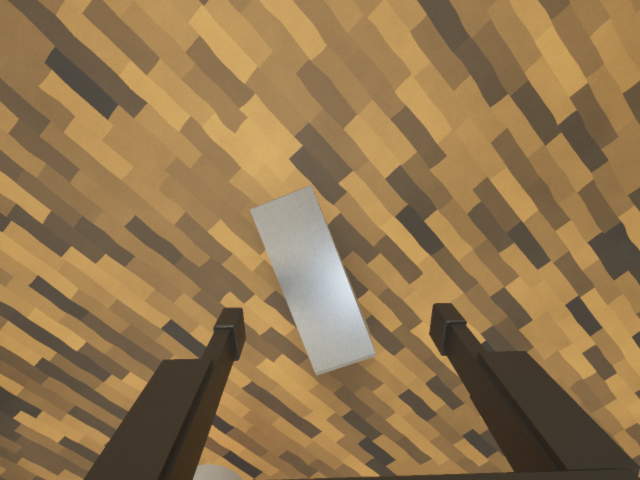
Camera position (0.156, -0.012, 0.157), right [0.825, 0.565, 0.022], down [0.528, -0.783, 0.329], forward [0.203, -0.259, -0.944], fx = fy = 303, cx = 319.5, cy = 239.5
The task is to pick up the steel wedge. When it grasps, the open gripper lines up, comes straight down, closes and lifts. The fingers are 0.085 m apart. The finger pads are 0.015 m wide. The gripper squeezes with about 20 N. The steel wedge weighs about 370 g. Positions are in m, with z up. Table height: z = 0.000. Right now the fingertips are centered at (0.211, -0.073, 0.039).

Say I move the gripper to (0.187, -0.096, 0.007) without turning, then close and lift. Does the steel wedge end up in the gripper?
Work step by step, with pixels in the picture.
Open fingertips: (199, 299) and (350, 295)
Their height above the table: 0.007 m
Way in: a finger hits the steel wedge at (364, 324).
Answer: No
